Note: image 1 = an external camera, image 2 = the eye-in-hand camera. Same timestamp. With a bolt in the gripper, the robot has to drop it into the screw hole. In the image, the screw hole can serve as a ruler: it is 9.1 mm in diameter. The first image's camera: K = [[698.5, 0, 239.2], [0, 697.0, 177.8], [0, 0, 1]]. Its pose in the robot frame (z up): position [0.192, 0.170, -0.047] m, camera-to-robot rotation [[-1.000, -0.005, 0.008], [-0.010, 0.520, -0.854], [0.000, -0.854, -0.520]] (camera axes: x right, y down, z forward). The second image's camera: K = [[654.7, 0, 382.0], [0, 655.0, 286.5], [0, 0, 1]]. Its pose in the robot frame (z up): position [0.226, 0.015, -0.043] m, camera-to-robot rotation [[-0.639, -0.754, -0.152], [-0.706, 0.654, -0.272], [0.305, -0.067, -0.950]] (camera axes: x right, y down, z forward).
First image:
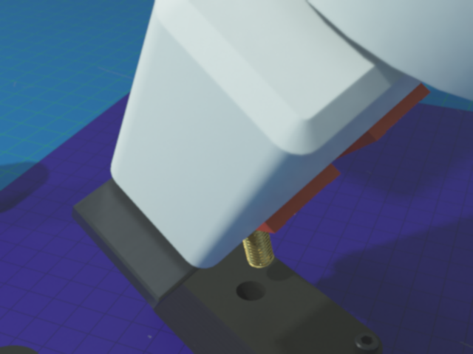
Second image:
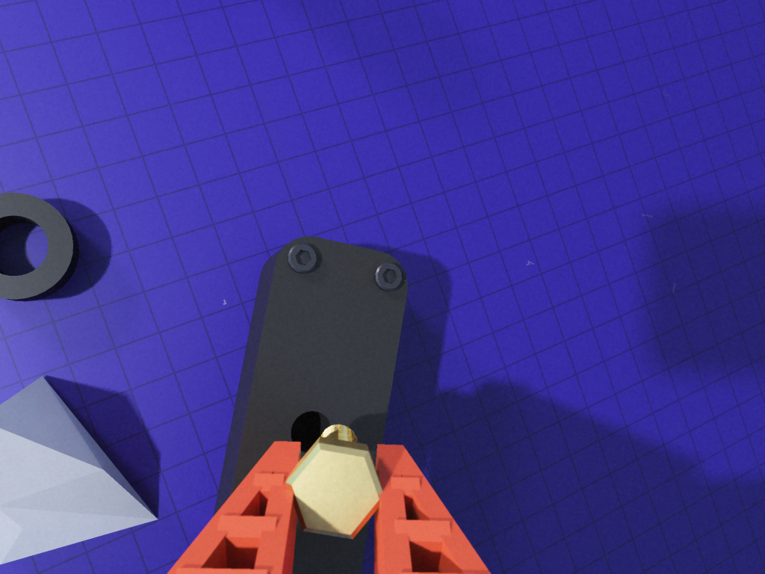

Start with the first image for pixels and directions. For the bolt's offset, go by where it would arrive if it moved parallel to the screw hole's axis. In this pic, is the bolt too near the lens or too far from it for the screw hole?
Too far
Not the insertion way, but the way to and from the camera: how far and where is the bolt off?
2.0 mm too far from the camera
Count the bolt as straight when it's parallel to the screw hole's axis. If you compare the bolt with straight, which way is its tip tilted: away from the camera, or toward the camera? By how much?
Away from the camera, 11 degrees
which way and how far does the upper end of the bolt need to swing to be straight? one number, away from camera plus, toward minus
+11°
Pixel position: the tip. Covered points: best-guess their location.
(260, 258)
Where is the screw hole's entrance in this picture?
(250, 290)
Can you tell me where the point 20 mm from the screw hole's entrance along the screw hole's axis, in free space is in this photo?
(251, 237)
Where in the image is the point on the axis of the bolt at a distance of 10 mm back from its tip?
(255, 235)
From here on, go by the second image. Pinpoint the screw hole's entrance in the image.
(311, 432)
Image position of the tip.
(338, 443)
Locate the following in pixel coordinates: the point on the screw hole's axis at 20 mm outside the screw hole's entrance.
(332, 447)
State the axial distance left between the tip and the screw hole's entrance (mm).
10.9
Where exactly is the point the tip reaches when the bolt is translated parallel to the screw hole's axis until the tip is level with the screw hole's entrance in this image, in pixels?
(326, 435)
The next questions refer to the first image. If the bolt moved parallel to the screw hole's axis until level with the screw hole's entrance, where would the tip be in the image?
(260, 286)
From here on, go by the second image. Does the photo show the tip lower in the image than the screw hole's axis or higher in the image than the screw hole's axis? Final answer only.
lower
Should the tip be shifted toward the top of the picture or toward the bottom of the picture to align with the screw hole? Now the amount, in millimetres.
0.8 mm up
